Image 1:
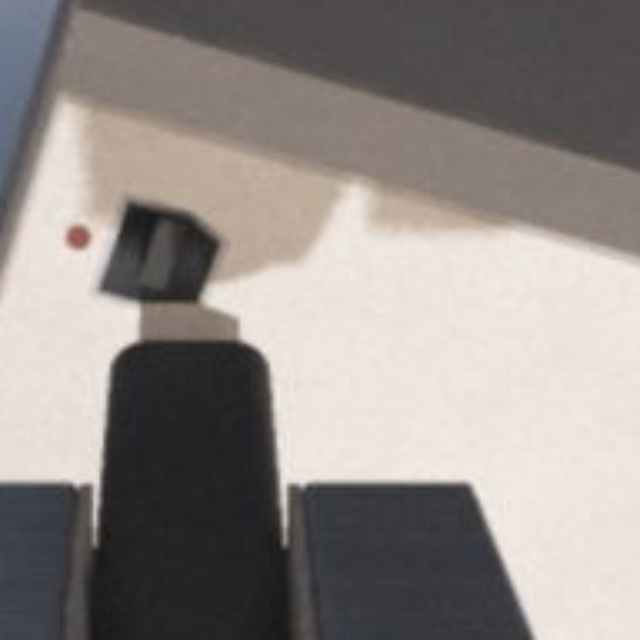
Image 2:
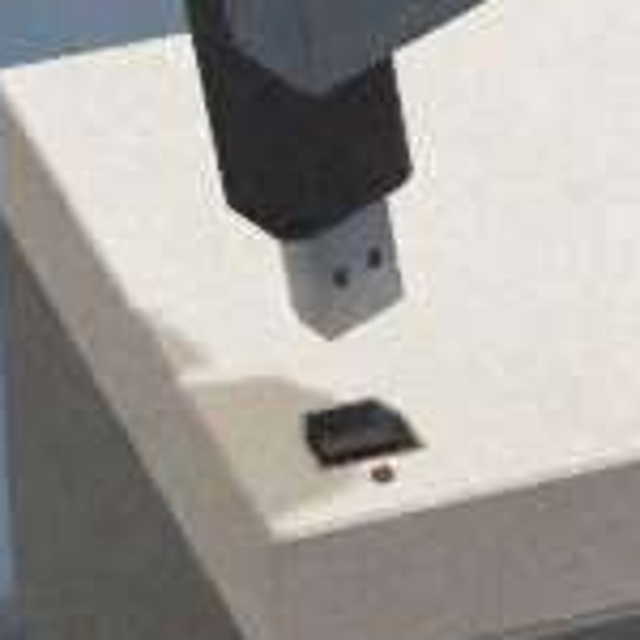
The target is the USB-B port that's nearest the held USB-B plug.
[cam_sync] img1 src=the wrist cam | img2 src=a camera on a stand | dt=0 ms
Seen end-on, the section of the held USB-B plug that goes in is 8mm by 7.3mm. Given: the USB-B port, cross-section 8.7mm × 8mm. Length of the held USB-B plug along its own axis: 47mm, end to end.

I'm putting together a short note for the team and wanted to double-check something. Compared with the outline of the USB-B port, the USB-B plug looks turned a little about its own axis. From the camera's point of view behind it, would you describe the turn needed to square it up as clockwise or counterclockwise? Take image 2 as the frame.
Clockwise
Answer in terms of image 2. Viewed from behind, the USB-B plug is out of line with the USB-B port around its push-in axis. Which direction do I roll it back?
Clockwise
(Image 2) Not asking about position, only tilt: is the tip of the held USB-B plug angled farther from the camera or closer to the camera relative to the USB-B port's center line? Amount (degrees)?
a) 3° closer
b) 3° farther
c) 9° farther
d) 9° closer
b
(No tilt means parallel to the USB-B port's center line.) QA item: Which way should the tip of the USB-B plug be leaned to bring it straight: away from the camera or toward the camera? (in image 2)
The tip should be leaned 3° toward the camera.
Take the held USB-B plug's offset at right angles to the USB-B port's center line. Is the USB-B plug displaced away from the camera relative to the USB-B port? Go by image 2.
Yes
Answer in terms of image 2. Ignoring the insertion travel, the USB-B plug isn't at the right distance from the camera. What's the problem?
It's too far from the camera.
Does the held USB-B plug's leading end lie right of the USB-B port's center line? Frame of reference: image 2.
no
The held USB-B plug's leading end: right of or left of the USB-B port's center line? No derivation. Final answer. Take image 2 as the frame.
left
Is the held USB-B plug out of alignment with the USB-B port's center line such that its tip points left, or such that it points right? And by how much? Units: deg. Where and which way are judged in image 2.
8° right
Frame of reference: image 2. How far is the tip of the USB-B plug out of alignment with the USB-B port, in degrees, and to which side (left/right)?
8 degrees, right
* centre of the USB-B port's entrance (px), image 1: (161, 260)
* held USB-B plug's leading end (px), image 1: (189, 351)
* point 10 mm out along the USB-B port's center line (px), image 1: (154, 331)
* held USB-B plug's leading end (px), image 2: (342, 305)
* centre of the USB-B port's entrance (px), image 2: (355, 432)
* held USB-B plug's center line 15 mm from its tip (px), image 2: (314, 160)
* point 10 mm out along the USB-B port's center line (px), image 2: (354, 334)
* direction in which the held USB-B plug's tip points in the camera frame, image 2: [0.12, 0.79, 0.60]
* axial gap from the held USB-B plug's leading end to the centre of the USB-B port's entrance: 11.2 mm
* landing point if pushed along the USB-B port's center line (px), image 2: (344, 414)
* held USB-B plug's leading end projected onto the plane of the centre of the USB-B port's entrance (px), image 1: (195, 269)
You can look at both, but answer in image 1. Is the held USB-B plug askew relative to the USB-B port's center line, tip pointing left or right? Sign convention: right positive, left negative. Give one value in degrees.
-2
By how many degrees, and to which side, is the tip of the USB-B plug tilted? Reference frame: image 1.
2° to the left
